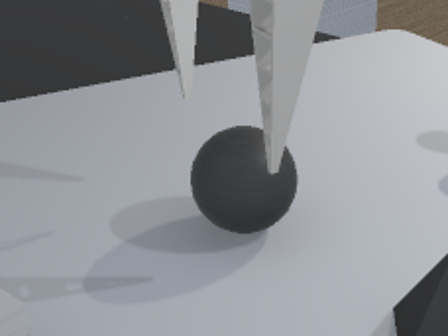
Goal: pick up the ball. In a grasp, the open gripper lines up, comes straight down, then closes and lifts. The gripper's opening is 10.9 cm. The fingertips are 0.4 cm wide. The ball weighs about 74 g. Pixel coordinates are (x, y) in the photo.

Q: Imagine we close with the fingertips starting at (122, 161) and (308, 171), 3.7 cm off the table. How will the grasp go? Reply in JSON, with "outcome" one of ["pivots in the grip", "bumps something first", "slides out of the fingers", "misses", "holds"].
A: {"outcome": "holds"}
